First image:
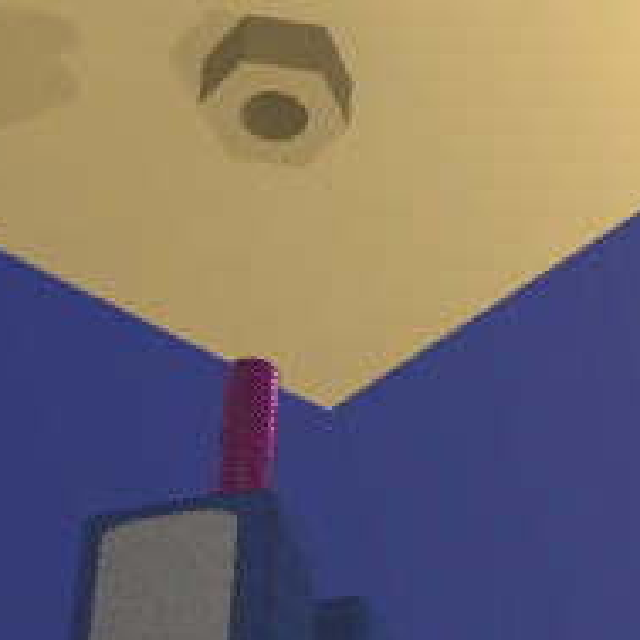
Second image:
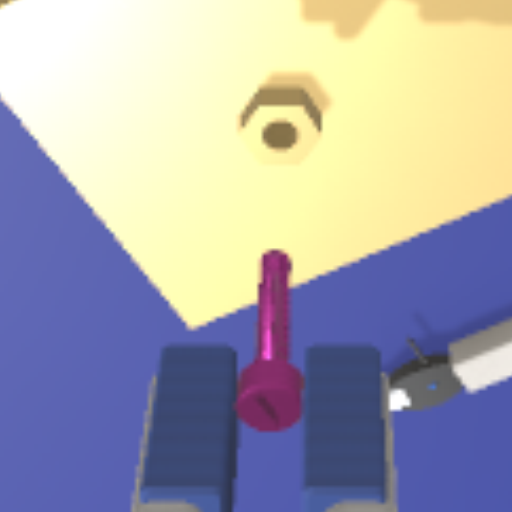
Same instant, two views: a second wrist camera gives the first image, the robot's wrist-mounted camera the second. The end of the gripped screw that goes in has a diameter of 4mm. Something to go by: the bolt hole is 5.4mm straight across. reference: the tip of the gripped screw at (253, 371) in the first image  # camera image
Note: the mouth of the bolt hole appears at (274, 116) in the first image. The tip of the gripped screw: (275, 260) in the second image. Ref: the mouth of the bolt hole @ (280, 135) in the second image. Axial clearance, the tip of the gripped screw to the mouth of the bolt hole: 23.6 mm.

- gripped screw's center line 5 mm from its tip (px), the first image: (247, 430)
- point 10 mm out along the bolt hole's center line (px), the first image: (264, 220)
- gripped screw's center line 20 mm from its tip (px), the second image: (270, 396)
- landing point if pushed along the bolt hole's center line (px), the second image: (280, 136)
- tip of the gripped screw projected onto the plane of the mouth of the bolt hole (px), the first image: (275, 116)

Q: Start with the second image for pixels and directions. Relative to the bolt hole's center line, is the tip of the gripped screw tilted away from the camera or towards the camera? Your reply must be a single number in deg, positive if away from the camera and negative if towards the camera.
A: 0

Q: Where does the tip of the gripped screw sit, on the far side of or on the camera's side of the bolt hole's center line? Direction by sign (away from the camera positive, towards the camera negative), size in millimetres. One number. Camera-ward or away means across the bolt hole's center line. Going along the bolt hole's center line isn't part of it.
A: 0.1

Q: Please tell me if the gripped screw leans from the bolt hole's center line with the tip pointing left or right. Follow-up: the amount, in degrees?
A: 0 degrees

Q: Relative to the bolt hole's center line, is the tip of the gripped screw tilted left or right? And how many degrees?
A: 0 degrees
